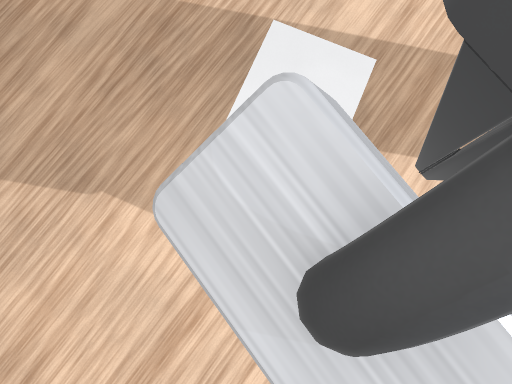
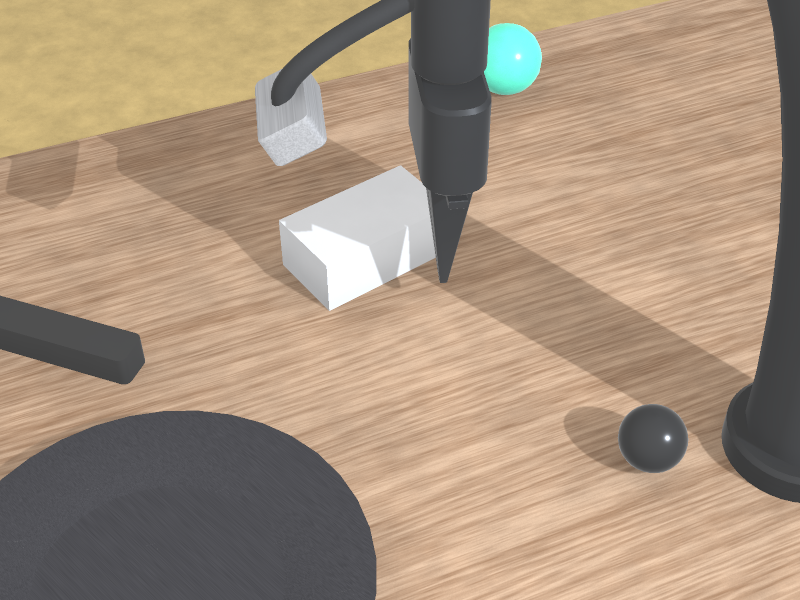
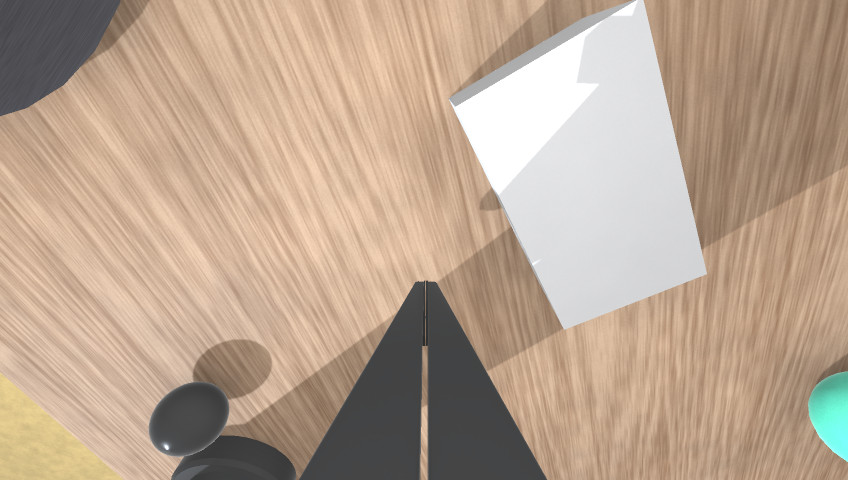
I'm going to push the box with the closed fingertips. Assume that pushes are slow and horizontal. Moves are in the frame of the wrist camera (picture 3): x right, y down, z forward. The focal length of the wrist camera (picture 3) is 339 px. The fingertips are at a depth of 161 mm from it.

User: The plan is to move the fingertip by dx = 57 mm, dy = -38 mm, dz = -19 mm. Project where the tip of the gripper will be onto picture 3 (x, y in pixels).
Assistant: (563, 201)

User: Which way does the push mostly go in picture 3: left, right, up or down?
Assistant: right

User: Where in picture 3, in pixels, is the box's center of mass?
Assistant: (572, 182)

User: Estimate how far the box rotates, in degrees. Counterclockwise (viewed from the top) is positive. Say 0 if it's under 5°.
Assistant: 0

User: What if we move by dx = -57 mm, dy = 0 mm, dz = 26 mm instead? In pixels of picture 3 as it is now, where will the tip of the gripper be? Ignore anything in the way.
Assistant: (322, 278)
